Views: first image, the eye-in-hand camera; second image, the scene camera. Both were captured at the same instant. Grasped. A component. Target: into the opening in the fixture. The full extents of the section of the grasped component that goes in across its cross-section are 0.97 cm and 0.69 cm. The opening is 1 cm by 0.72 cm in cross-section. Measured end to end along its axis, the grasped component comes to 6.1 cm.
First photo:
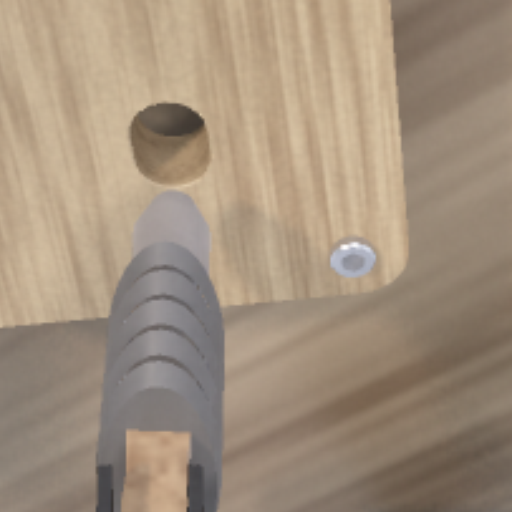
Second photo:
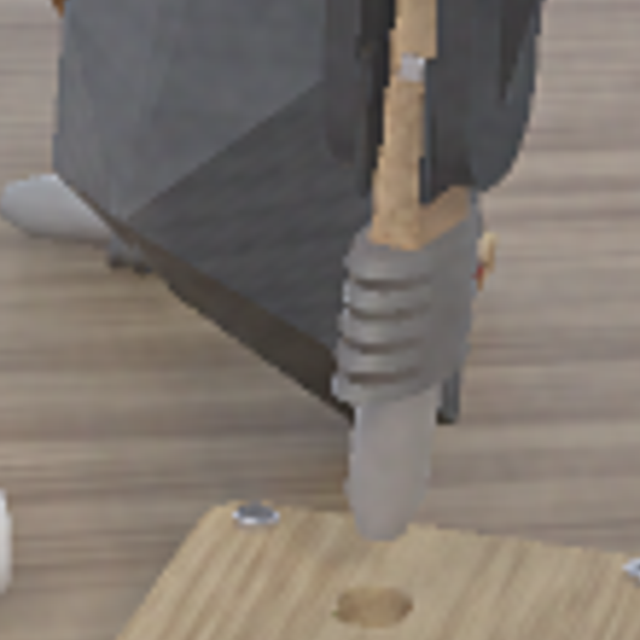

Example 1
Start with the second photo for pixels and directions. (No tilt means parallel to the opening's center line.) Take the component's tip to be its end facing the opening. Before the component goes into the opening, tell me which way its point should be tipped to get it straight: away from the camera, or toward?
Away

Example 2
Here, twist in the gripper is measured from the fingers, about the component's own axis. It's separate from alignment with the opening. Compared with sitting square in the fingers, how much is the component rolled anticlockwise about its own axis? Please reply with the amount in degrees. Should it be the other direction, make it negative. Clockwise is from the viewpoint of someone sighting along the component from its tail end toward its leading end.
0.1

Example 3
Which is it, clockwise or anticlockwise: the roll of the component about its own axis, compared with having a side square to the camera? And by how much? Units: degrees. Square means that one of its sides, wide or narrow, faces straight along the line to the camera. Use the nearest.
Hard to tell from this view: somewhere between 25.0° clockwise and 3.0° anticlockwise. A closer look or another angle would help.

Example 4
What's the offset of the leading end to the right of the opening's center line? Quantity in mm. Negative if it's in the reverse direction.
0

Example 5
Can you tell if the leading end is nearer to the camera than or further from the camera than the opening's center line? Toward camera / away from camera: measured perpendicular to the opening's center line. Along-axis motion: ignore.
Further

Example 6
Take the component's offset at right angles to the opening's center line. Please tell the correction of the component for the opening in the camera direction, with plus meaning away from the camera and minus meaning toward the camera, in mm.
-2 mm

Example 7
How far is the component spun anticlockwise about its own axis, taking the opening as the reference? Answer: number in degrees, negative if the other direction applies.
-8.5

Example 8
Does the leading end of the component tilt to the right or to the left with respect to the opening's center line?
Left

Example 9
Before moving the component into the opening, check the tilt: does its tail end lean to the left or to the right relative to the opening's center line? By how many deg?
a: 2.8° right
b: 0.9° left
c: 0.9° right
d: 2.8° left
a
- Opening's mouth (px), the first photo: (170, 146)
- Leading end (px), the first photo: (173, 212)
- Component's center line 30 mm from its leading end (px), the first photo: (158, 479)
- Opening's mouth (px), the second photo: (372, 606)
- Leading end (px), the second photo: (382, 532)
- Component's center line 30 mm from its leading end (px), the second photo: (417, 238)
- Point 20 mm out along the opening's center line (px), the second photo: (385, 414)
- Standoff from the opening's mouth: 7 mm
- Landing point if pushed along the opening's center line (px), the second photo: (377, 597)
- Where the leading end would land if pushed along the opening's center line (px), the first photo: (174, 164)
